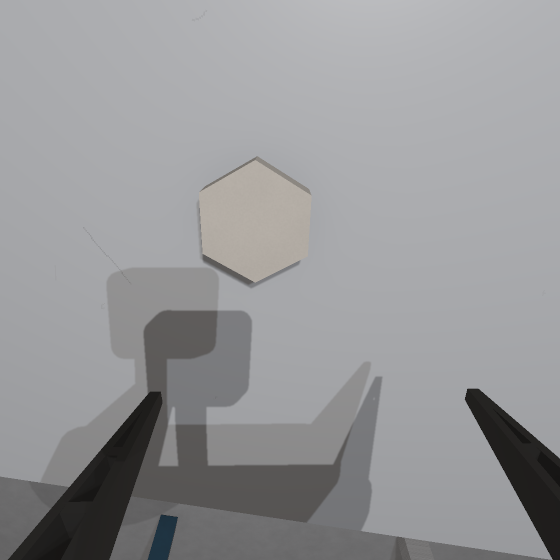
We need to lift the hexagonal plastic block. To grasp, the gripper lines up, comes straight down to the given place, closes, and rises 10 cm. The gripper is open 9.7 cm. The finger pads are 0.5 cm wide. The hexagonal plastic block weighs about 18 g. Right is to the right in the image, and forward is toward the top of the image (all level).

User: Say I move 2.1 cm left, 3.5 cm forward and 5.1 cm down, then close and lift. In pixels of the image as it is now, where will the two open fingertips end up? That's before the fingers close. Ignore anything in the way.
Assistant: (135, 241) and (373, 239)

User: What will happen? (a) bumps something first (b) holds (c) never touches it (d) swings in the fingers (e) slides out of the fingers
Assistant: b

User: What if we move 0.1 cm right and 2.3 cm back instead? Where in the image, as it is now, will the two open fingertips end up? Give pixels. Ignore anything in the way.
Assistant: (172, 449) and (453, 446)

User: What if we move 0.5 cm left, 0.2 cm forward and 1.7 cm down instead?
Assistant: (161, 359) and (430, 356)

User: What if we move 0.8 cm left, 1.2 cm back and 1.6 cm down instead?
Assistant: (156, 391) and (417, 388)
